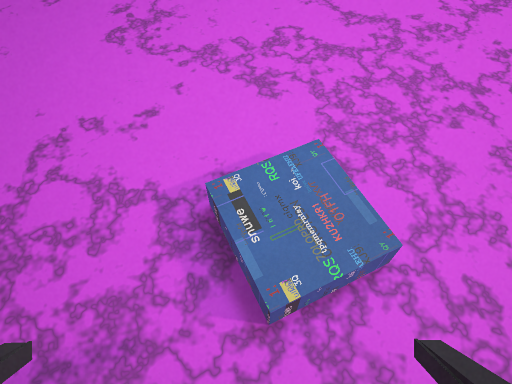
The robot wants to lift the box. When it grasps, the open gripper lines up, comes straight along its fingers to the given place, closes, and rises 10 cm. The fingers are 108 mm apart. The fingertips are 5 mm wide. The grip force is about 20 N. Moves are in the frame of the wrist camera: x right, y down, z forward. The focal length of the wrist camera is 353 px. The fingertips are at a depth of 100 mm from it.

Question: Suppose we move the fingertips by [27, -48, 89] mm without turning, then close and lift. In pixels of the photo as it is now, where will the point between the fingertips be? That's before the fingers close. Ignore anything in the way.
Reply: [288, 184]

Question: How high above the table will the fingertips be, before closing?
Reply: 19 mm

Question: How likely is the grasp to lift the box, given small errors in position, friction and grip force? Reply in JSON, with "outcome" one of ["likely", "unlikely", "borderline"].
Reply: {"outcome": "borderline"}

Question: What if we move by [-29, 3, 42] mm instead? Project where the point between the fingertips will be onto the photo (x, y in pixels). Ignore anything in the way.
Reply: [159, 310]

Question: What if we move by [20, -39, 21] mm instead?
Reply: [287, 206]

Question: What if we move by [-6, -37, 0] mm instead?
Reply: [200, 219]

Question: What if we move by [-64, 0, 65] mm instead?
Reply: [98, 286]

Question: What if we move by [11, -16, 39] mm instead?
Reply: [260, 265]

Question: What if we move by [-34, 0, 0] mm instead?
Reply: [104, 348]

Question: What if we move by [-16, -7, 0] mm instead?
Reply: [167, 322]
